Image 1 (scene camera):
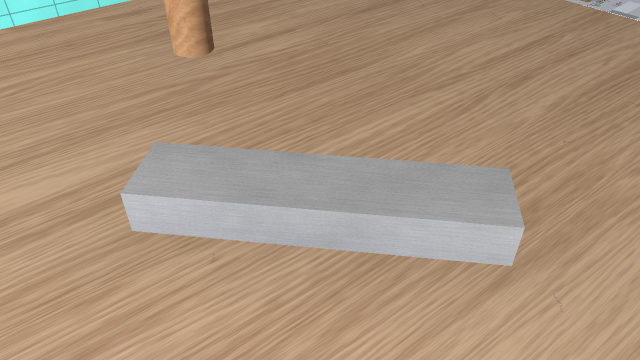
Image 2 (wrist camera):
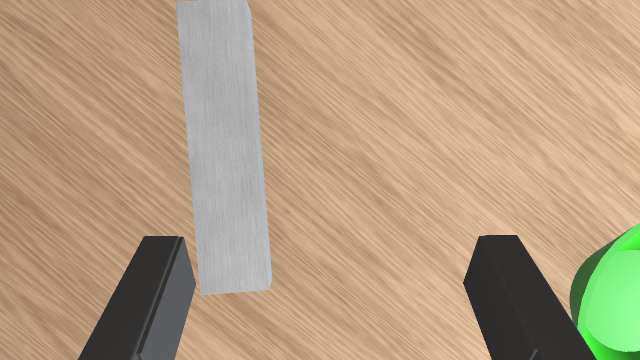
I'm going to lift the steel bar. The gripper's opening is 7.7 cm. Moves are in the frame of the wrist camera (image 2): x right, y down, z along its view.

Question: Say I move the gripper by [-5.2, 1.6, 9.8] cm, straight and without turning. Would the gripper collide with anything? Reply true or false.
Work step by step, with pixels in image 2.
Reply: Path of the gripper's tip: [331, 260] to [224, 253]
Height above the table: 12.1 cm to 2.3 cm
Nothing is in the way.
Answer: false

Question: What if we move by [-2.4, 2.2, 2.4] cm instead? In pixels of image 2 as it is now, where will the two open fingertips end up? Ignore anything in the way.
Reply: [140, 311] and [371, 310]

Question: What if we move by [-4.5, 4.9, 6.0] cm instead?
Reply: [128, 349] and [311, 348]
